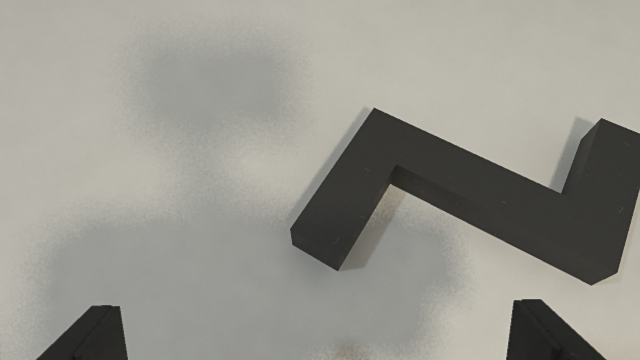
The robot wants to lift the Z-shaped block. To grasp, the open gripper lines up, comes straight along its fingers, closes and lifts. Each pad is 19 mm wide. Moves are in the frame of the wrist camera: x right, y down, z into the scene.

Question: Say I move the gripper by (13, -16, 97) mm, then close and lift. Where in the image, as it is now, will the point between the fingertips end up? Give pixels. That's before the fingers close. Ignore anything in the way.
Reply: (345, 227)

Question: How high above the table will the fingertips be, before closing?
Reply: 23 mm

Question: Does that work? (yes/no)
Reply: no
